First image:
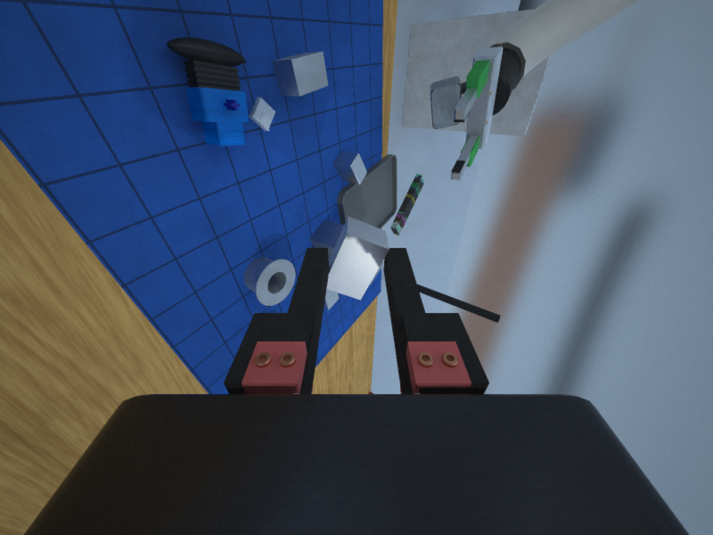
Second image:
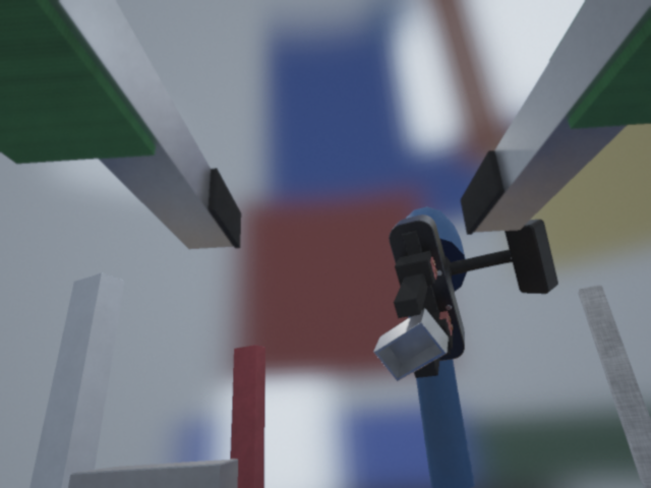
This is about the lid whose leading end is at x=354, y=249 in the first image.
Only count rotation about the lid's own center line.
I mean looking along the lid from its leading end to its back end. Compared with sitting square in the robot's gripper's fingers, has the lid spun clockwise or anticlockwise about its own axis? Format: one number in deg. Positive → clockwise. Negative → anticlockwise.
-23
